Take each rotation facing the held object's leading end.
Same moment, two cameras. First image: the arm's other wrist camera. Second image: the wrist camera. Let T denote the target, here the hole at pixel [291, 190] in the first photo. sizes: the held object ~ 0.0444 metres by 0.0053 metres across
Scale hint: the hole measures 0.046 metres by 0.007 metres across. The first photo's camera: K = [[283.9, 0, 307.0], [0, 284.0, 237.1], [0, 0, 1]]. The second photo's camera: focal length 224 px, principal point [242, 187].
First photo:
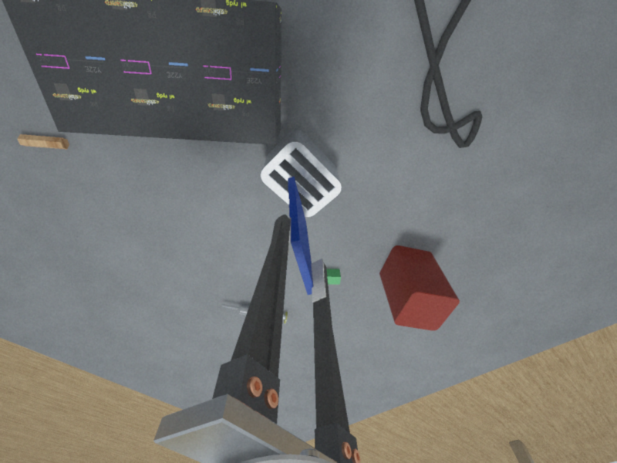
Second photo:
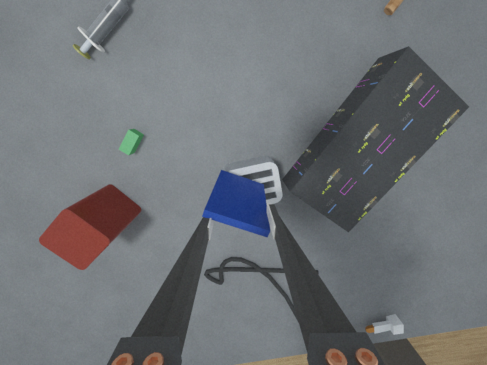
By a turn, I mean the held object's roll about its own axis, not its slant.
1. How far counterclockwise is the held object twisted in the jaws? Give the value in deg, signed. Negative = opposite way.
20
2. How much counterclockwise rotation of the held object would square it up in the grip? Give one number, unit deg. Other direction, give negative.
-20
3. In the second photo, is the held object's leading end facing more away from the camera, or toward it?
Away
